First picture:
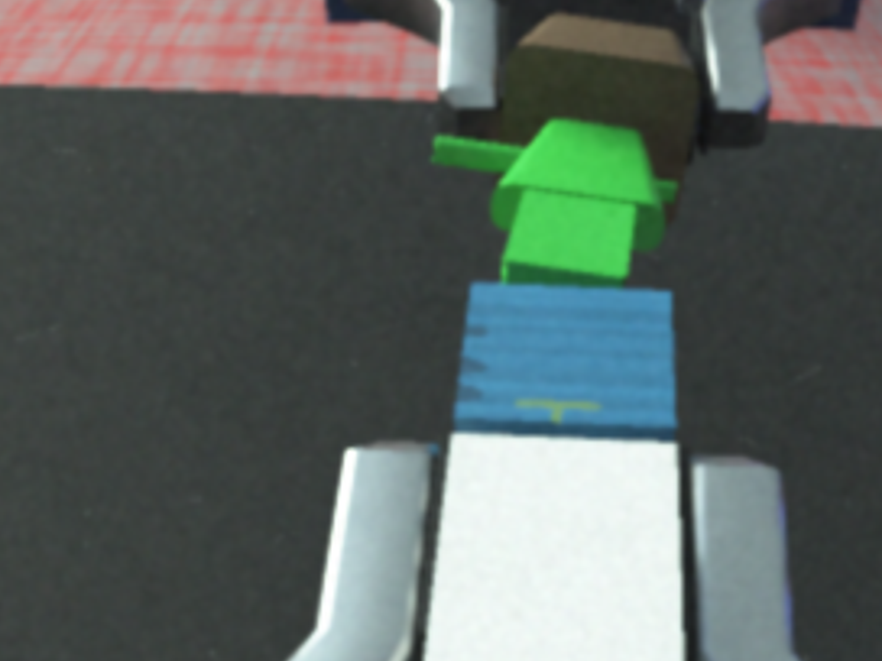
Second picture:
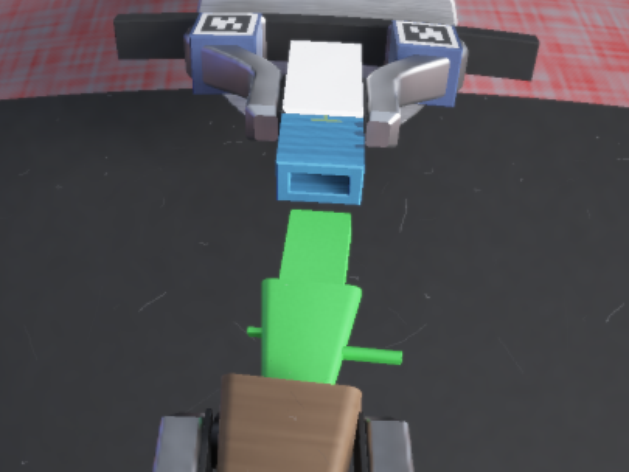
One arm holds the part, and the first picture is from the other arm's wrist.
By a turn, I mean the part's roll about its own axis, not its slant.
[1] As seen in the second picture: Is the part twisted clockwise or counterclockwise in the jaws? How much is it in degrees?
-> counterclockwise, 6°
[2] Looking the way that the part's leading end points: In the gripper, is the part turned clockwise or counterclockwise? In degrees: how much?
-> counterclockwise, 6°
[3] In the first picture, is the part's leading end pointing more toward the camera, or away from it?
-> toward
